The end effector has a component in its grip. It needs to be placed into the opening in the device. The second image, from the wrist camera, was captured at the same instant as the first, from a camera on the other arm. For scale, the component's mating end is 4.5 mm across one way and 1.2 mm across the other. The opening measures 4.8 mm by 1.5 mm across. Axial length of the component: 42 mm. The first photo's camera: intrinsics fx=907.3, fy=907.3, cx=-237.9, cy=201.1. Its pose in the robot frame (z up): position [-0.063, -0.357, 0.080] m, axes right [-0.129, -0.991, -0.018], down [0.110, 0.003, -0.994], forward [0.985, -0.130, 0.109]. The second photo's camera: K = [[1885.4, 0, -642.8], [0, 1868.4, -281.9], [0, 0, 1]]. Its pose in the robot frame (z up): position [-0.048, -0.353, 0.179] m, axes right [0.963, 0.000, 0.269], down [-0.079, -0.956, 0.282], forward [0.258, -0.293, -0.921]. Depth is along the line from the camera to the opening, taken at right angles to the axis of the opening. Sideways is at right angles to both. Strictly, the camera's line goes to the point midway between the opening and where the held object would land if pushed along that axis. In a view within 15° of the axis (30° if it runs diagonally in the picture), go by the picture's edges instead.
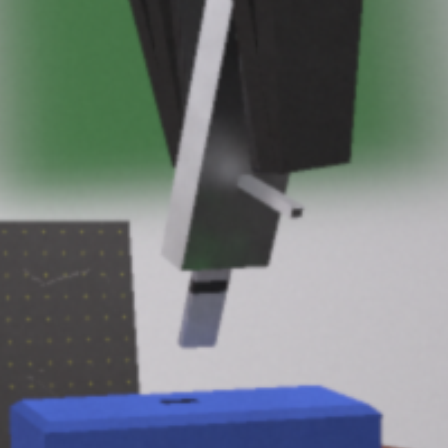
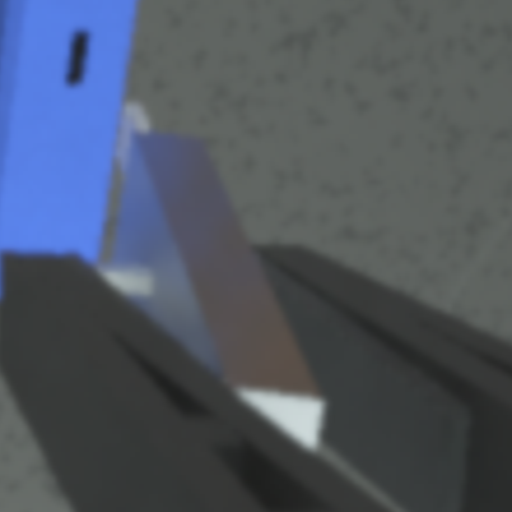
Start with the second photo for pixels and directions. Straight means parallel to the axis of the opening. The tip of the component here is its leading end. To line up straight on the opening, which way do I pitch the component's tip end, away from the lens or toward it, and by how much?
Toward the lens, 14°
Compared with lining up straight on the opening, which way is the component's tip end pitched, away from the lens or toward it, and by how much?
Away from the lens, 14°
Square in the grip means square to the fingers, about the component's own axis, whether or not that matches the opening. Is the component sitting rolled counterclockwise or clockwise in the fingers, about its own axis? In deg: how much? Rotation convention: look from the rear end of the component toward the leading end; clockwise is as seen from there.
0°
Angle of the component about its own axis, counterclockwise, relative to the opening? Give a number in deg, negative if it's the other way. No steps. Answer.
0
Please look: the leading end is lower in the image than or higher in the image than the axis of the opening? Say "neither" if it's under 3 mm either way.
neither
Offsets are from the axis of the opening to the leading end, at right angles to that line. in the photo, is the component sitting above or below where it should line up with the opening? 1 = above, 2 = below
2
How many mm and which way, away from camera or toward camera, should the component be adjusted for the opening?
2.8 mm toward the camera.
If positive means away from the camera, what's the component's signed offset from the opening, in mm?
+2.8 mm
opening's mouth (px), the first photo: x=179, y=401
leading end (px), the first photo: x=196, y=345
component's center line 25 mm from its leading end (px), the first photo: x=236, y=151
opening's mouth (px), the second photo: x=77, y=58
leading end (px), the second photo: x=128, y=130
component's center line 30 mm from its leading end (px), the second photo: x=212, y=353
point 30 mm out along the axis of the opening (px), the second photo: x=300, y=267
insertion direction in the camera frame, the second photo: [-0.10, -0.26, 0.96]
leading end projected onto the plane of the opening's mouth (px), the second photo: x=87, y=91
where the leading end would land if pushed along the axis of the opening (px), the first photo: x=195, y=397
